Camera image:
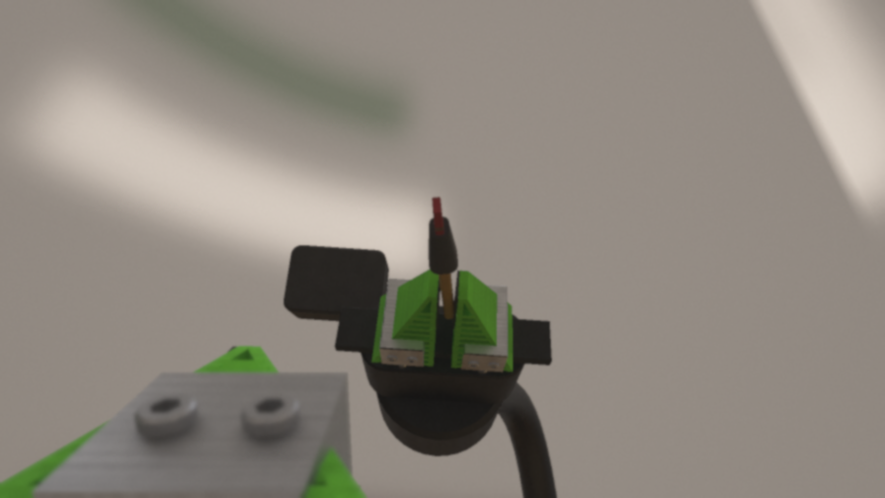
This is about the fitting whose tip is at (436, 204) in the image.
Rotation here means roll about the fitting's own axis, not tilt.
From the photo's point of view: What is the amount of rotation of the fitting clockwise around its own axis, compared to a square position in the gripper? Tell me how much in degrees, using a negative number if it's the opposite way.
-7
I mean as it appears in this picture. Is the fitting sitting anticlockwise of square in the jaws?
yes
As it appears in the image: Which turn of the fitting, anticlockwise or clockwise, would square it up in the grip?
clockwise
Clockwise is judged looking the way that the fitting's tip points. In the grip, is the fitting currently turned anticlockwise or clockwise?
clockwise
